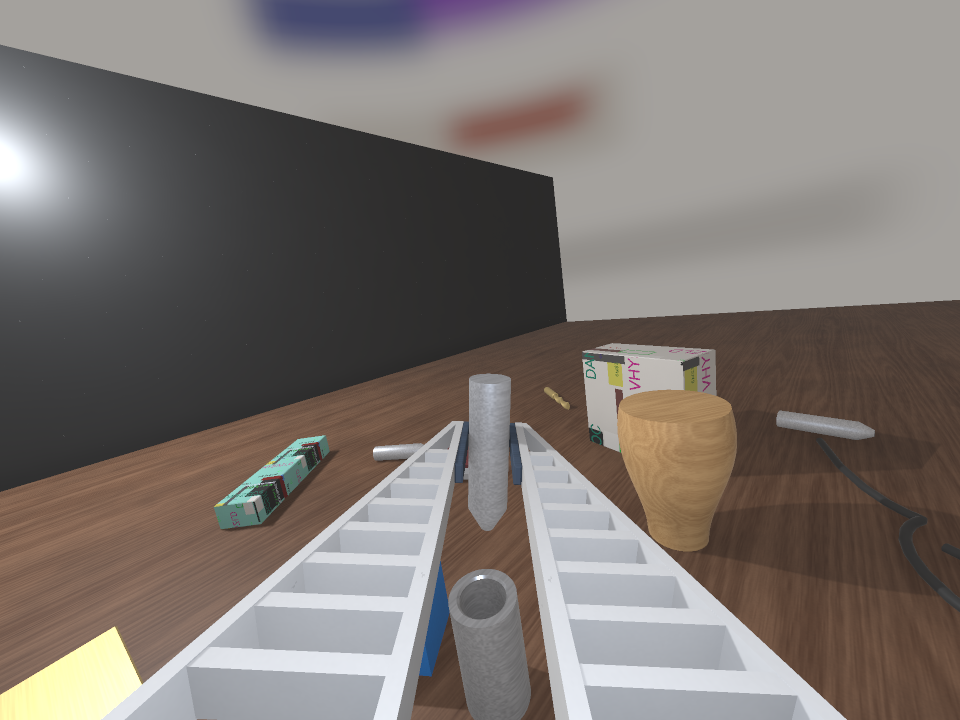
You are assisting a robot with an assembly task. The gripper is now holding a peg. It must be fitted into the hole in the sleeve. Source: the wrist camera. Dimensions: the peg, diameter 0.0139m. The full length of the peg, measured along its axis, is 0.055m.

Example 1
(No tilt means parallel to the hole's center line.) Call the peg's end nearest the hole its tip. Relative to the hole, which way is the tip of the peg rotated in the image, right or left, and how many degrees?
Left, 9 degrees

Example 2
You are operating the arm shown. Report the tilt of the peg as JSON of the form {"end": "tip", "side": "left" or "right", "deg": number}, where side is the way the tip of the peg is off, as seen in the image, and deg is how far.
{"end": "tip", "side": "left", "deg": 9}

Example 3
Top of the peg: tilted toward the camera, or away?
Toward

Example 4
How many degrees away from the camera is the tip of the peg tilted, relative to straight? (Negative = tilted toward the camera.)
2°

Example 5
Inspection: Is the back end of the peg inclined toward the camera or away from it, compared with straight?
The back end is inclined 2° toward the camera.

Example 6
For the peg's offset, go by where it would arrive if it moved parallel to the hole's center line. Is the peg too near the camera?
No

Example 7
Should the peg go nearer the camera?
Yes

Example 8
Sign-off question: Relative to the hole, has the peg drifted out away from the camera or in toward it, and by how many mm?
Out away from the camera, 5.2 mm

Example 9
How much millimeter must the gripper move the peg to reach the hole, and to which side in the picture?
5.6 mm to the left
